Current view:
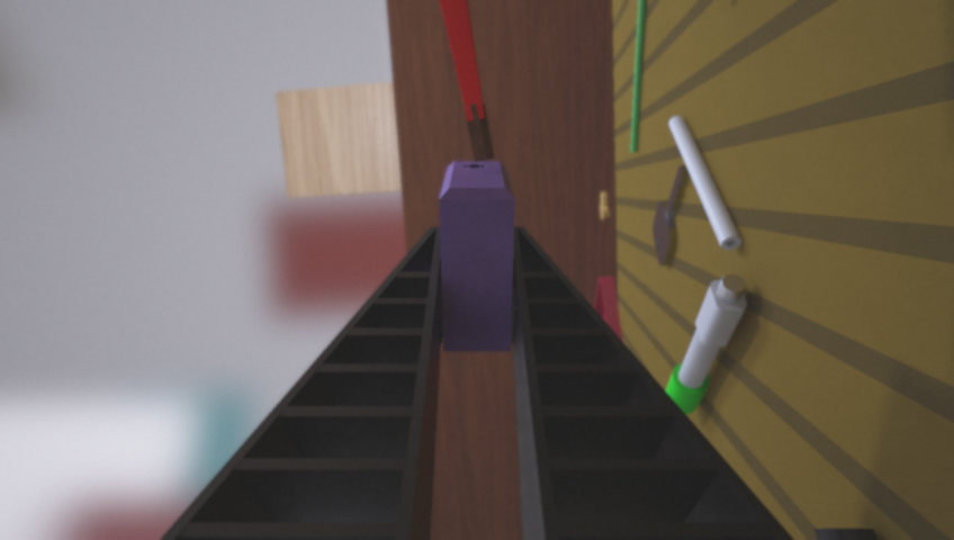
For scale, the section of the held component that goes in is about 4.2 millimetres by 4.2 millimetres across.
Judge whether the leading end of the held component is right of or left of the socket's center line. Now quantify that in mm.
right, 2.1 mm
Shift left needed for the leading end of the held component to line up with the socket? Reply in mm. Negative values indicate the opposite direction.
+2.1
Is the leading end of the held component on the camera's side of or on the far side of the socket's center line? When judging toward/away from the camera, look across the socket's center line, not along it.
camera's side
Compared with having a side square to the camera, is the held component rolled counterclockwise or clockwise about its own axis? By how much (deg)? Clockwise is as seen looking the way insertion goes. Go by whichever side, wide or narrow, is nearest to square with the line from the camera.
clockwise, 3.1 degrees
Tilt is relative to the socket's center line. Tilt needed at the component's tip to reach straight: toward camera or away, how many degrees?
Away, 14.1°
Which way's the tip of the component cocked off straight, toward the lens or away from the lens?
Toward
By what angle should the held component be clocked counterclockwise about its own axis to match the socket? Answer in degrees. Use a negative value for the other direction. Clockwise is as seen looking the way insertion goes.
+3.2
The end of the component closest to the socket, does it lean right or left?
It leans right.
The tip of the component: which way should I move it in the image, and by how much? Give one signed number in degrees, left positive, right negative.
11.3°
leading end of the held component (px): (484, 159)
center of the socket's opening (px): (474, 166)
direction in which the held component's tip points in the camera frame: [0.20, 0.97, 0.15]
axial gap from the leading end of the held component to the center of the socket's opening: 2.1 mm
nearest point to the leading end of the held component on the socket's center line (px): (474, 156)
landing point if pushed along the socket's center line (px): (484, 170)
